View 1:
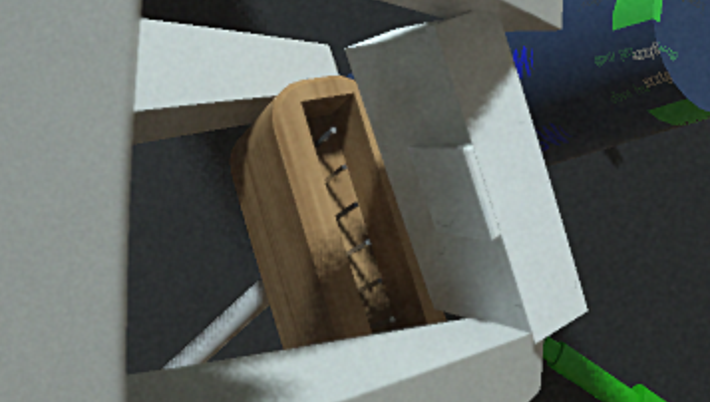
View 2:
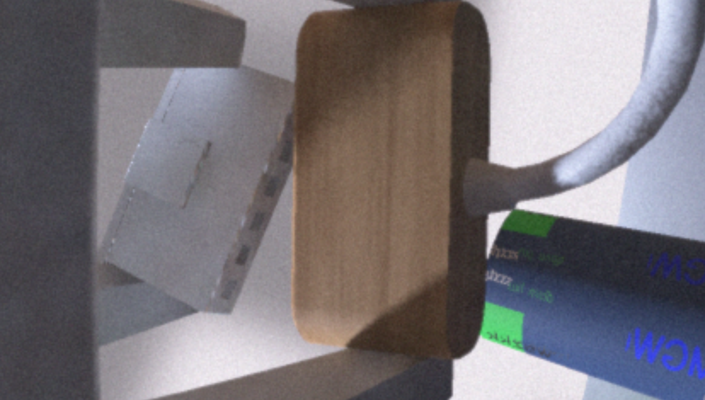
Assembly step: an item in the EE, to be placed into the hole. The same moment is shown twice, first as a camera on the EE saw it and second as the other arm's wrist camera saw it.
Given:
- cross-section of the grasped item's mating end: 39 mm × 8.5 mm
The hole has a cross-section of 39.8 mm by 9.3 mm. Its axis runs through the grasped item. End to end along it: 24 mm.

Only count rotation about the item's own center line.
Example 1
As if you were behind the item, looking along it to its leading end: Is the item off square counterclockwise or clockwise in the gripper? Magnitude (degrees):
25° counterclockwise
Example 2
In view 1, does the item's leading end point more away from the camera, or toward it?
away
